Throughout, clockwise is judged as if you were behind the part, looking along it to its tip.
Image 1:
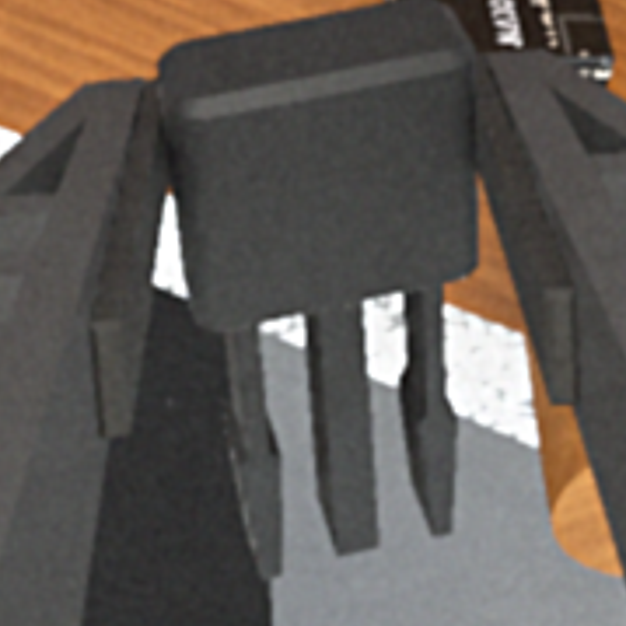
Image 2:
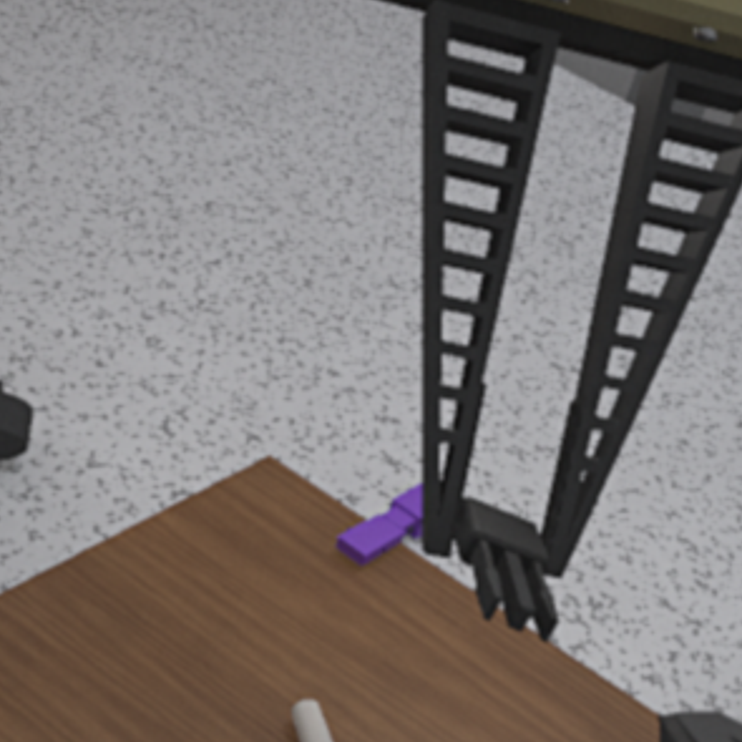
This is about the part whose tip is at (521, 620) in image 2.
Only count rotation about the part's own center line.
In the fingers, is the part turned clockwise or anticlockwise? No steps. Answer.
anticlockwise
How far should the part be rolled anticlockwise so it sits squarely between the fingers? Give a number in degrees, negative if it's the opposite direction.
-12
